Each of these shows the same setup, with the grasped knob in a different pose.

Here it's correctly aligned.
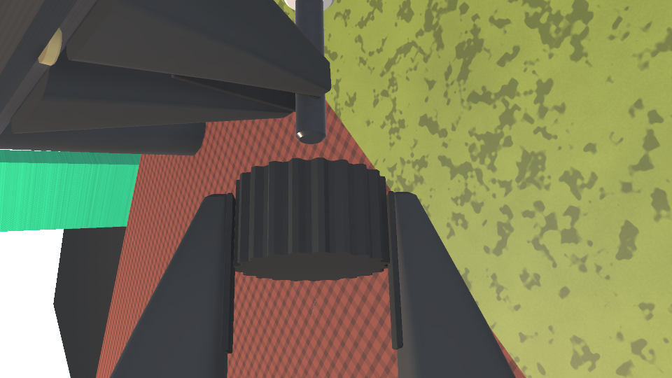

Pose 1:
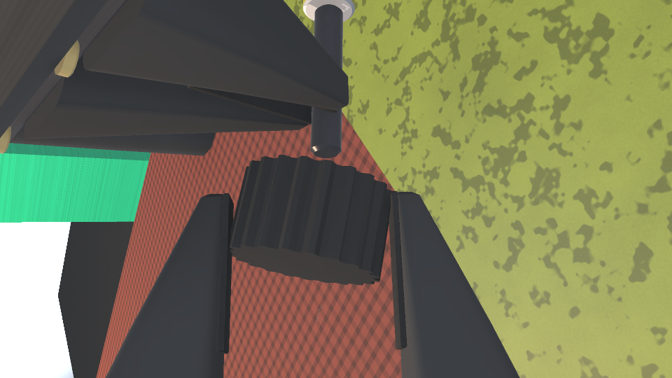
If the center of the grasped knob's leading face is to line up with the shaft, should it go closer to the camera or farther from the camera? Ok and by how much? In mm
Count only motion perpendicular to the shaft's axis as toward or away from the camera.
Closer, 1.1 mm
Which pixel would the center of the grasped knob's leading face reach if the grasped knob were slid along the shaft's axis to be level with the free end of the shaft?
(320,155)
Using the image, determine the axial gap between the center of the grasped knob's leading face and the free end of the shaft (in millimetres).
6.4 mm

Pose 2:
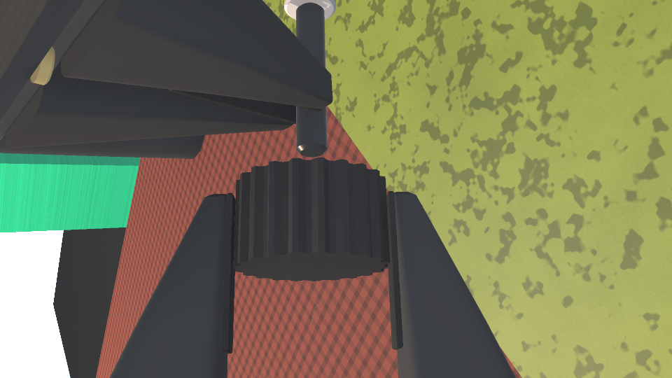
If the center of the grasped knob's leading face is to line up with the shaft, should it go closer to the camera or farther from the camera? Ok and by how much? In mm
Closer, 1.4 mm
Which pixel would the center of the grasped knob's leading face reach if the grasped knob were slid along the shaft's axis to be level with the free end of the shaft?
(311,155)
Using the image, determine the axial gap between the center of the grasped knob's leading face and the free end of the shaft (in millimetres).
6.5 mm

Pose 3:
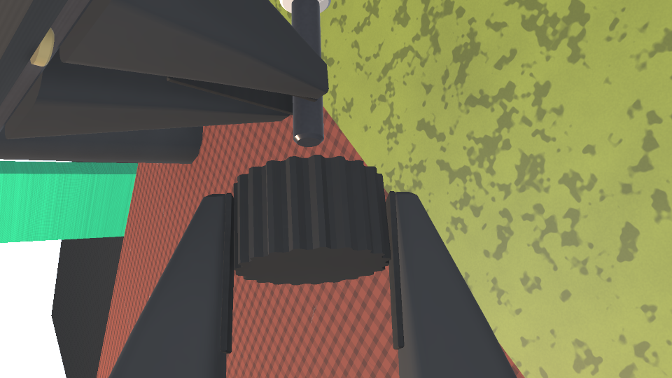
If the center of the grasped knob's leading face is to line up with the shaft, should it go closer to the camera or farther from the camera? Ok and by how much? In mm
Closer, 1.3 mm
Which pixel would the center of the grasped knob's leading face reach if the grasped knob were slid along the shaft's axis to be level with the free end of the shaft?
(308,145)
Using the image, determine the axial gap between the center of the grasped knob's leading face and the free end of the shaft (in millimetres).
9.1 mm

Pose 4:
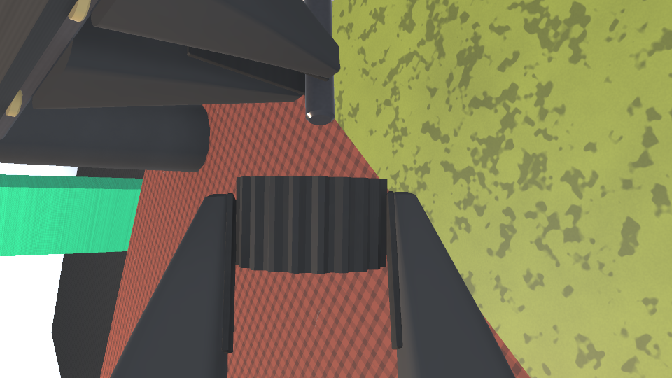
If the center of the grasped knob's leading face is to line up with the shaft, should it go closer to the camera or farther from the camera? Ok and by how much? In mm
Farther, 2.9 mm
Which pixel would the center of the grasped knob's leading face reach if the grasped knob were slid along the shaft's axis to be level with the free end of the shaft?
(311,113)
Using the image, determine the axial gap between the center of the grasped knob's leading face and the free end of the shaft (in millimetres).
14.9 mm

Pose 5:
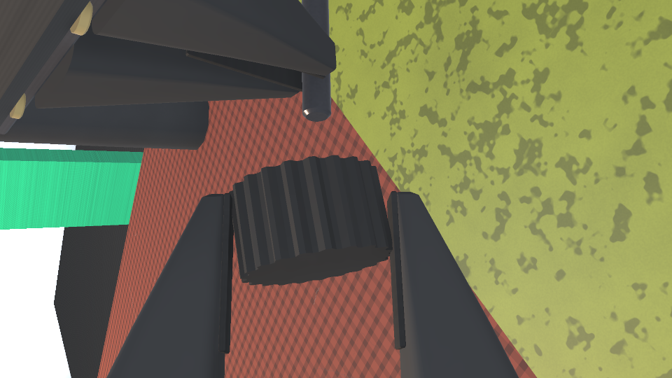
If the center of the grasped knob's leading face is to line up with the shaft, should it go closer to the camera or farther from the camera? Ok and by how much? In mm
Farther, 4.5 mm
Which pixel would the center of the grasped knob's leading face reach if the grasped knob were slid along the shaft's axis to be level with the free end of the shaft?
(303,107)
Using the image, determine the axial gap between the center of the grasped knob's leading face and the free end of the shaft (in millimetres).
17.5 mm

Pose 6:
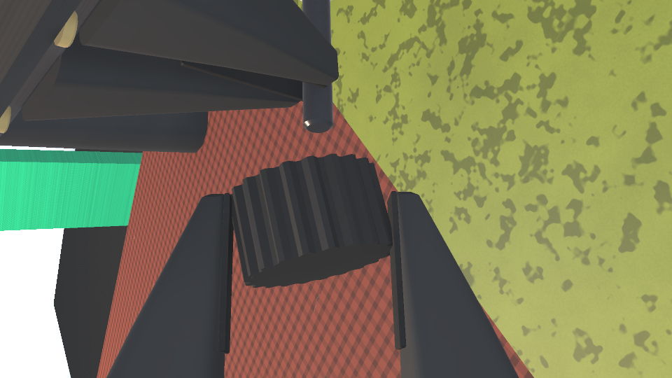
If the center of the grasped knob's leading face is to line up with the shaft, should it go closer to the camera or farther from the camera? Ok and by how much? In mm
Farther, 0.1 mm
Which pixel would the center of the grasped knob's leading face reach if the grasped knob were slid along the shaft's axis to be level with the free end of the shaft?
(302,128)
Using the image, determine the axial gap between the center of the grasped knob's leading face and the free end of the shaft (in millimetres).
12.8 mm
